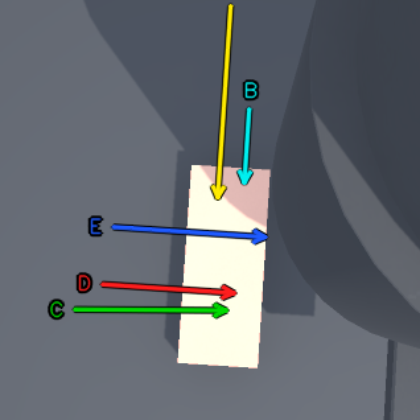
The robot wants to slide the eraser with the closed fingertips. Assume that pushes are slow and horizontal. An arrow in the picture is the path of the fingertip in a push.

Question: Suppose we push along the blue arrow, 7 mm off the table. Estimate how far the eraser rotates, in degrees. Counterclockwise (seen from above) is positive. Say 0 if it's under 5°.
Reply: -39
